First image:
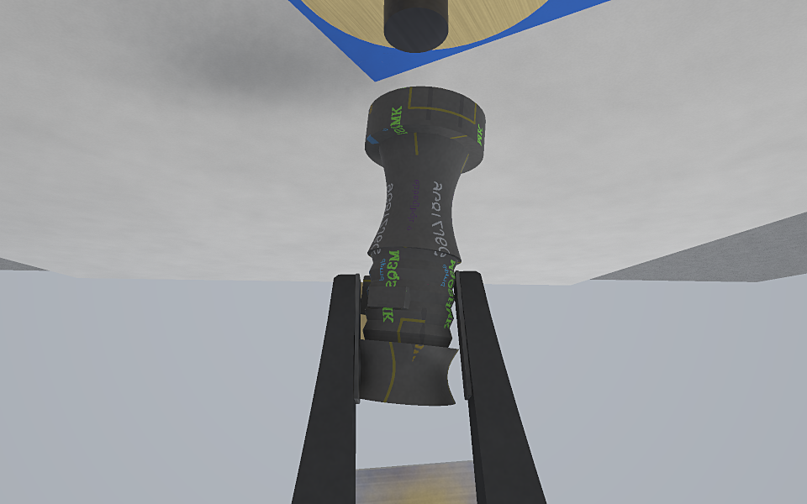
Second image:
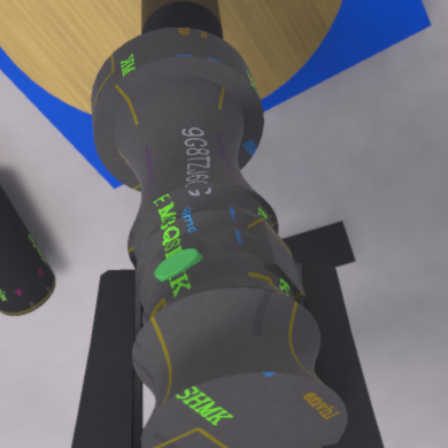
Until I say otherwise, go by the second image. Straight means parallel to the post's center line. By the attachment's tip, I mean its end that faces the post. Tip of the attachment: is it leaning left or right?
Left.
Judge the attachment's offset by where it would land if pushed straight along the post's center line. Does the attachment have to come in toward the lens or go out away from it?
out
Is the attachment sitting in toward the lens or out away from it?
in
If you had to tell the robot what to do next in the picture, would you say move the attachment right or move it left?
I'd say move it right.
